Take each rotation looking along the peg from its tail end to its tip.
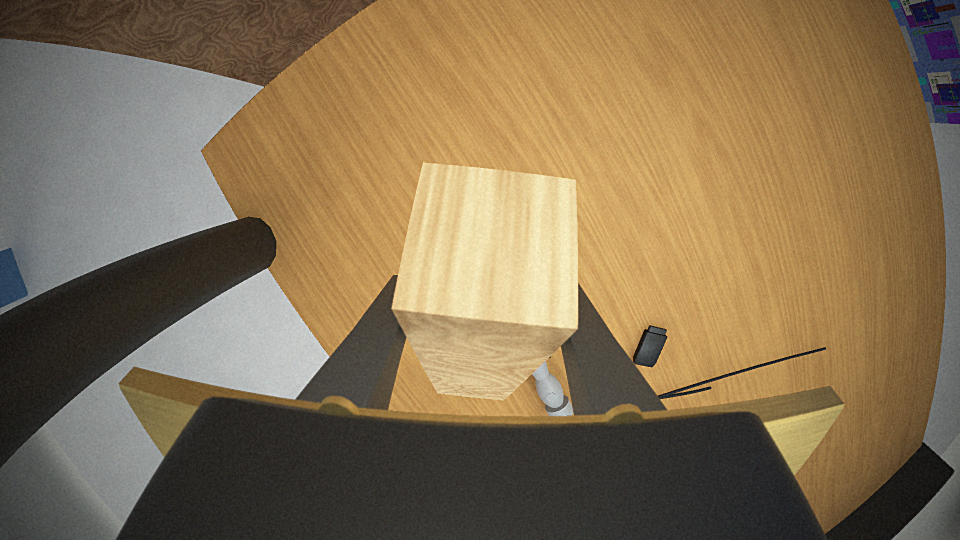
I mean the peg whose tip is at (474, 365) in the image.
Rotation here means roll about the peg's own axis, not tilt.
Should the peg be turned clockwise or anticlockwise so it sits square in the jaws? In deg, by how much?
4° anticlockwise
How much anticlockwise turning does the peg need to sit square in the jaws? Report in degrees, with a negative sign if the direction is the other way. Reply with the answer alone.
4
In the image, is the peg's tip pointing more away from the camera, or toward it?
away
